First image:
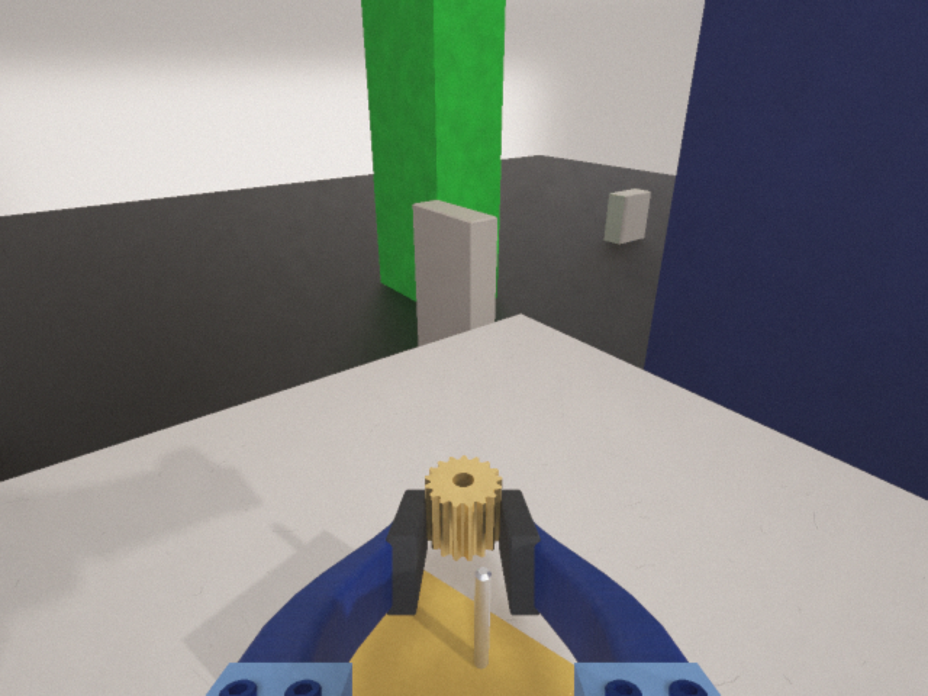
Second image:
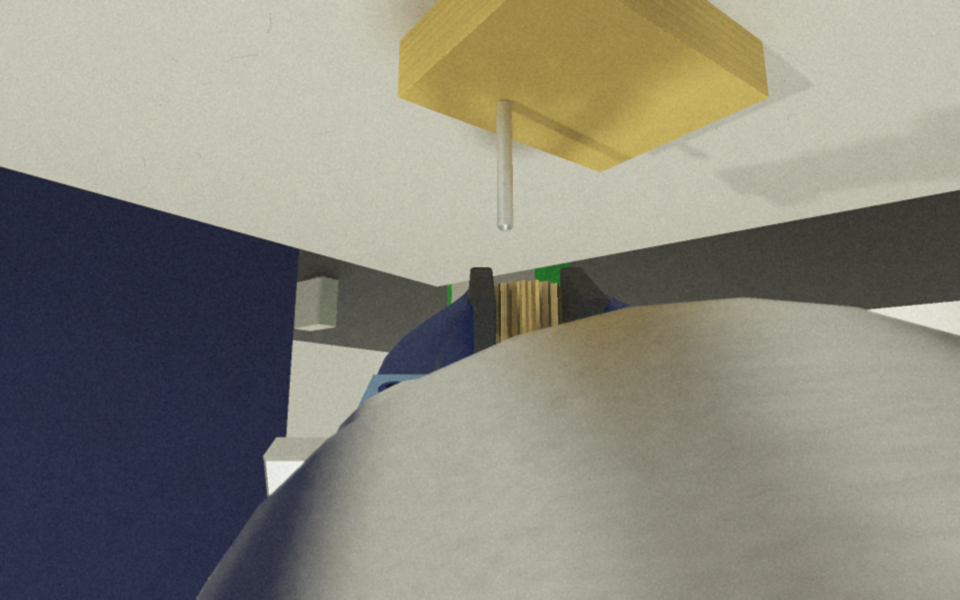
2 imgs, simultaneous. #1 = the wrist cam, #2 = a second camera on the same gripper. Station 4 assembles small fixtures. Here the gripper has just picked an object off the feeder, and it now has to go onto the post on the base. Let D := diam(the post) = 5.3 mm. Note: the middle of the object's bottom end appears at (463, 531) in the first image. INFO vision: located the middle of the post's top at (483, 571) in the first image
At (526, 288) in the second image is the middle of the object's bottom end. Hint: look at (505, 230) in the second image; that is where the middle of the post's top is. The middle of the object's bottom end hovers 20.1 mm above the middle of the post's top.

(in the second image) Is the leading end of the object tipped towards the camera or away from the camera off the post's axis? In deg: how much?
0°

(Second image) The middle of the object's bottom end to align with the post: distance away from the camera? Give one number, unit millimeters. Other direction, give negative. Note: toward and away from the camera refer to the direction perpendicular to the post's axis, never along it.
2.8

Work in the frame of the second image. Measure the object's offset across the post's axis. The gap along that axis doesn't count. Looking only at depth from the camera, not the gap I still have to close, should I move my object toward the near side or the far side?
Toward the far side.
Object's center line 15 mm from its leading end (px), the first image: (463, 493)
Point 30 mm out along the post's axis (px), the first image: (484, 498)
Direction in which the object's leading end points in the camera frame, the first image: [0.00, 0.90, 0.44]
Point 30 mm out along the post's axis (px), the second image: (506, 321)
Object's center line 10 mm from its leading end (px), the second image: (527, 319)
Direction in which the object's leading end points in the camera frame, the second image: [0.00, -0.98, 0.21]
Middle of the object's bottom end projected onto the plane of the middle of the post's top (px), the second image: (525, 227)
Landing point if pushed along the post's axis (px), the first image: (463, 579)
